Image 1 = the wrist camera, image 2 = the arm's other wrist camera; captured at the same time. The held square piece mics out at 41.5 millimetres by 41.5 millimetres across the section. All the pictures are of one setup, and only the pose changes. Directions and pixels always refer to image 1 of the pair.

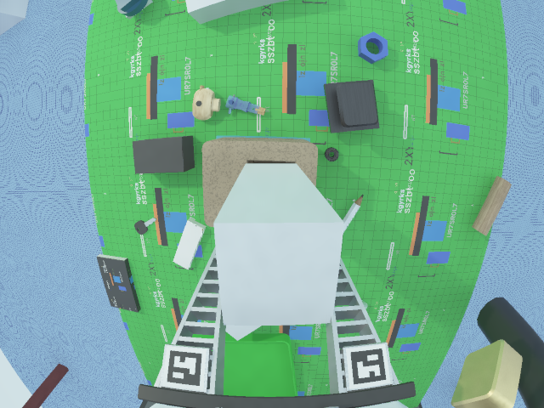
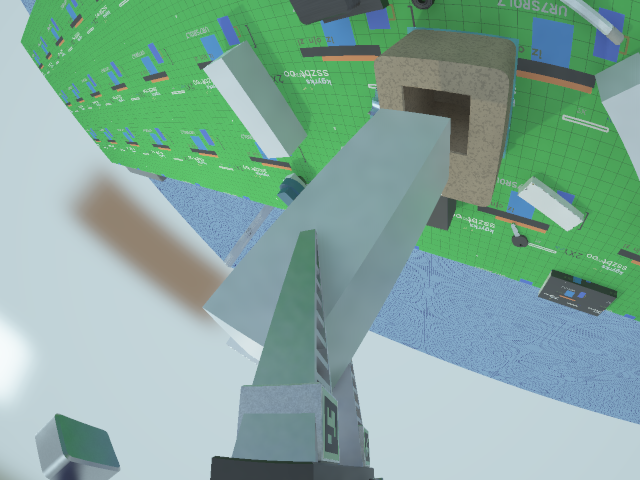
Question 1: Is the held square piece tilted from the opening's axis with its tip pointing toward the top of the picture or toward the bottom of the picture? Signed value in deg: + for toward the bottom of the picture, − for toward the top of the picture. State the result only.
0

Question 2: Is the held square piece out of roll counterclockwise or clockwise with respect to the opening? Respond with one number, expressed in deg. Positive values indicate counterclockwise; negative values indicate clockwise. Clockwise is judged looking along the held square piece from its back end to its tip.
1

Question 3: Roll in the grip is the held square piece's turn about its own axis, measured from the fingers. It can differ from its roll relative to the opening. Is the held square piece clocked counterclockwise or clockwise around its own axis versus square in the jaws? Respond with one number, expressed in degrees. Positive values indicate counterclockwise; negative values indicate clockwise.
-1

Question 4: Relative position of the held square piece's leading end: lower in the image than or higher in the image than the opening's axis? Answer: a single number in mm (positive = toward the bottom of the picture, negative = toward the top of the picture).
-3.5

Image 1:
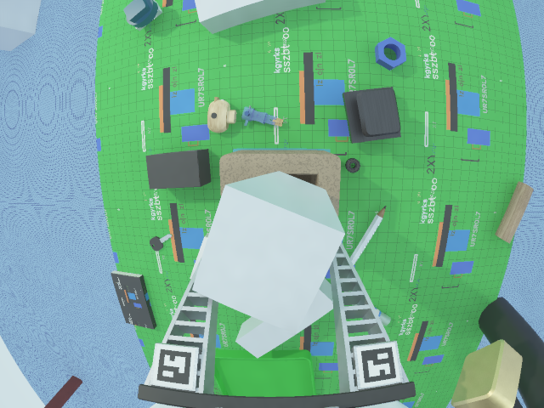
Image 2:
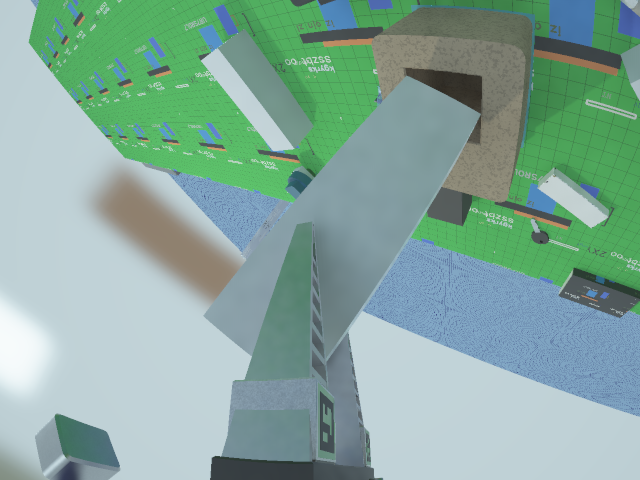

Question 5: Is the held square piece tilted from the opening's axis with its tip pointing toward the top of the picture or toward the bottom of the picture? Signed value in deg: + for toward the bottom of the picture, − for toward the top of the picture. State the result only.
5

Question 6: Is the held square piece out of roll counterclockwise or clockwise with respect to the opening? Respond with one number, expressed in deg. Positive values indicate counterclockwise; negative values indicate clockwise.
-21

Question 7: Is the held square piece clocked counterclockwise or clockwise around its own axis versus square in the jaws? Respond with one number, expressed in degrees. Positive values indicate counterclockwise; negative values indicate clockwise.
-21

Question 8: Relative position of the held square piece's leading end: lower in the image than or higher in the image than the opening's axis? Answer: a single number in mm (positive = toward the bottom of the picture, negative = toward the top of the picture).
-0.4

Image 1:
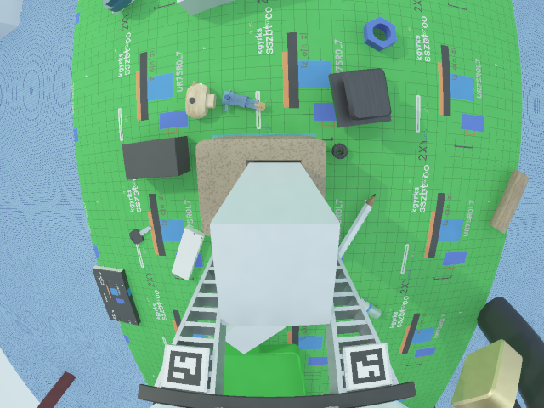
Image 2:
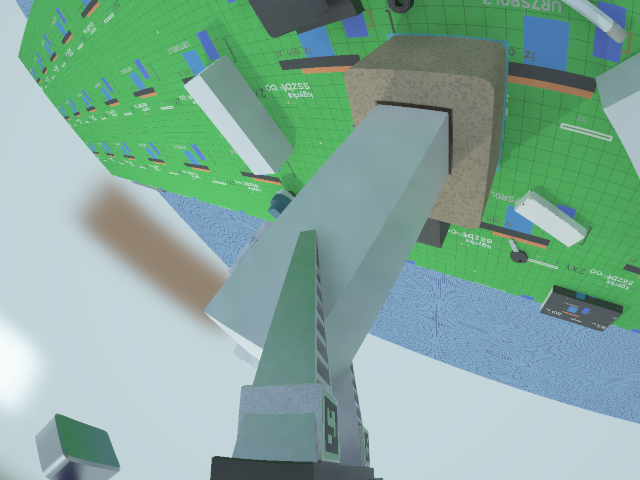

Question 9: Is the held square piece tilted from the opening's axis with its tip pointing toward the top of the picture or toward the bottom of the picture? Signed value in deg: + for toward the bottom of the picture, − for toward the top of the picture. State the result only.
0

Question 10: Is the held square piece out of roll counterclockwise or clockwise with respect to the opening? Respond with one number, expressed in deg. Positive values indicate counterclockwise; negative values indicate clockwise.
0

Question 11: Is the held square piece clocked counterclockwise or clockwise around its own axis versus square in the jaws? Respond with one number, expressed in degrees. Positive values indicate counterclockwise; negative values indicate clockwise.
0

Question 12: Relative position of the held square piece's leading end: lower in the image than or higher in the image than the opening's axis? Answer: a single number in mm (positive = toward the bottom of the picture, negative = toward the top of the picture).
0.0

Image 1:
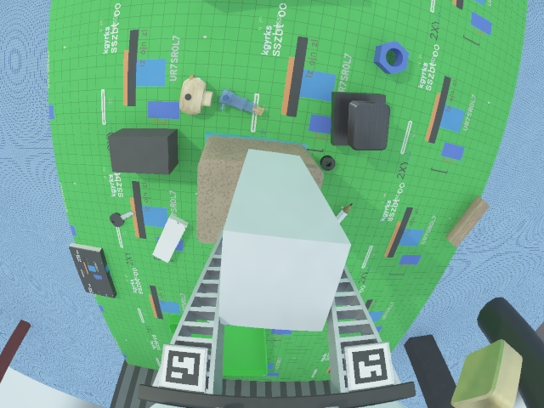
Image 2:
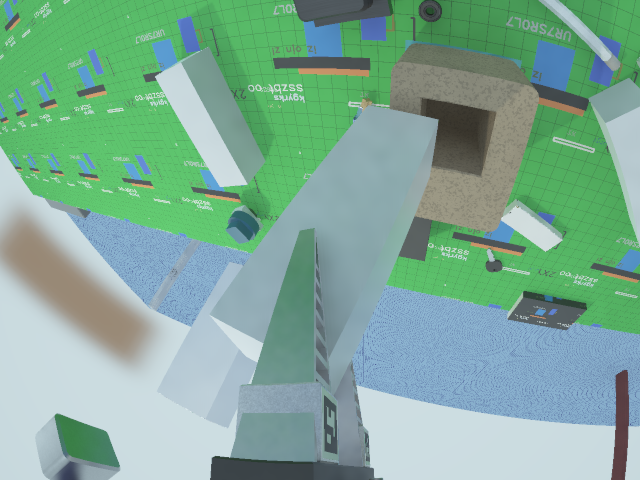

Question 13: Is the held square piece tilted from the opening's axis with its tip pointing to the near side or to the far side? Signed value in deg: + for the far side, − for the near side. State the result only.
9

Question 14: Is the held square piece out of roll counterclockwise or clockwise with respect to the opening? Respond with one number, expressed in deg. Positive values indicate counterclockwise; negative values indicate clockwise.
-1

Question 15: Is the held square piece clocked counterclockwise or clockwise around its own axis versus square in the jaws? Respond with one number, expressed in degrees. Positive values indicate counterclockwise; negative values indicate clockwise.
-9

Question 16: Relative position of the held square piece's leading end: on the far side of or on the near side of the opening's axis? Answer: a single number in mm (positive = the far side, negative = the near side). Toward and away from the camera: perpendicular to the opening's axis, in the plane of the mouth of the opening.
-31.2

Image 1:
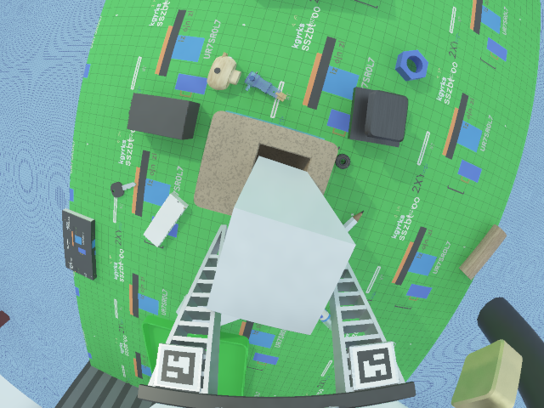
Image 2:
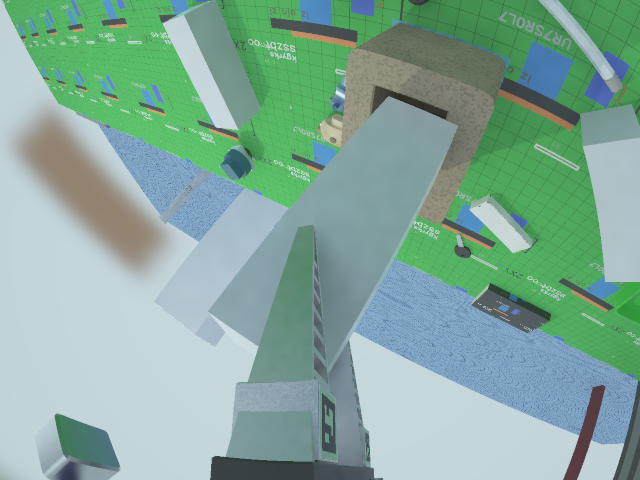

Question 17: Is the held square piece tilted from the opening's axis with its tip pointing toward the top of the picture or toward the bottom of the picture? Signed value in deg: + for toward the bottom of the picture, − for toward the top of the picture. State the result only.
1

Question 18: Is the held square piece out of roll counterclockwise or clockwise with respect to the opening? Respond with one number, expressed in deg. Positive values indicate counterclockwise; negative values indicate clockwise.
-2

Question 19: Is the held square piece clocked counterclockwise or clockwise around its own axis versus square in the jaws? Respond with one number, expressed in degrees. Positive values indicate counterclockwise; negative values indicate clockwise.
-19

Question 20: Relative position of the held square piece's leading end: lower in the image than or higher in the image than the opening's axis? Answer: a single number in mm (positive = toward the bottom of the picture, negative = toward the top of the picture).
8.4
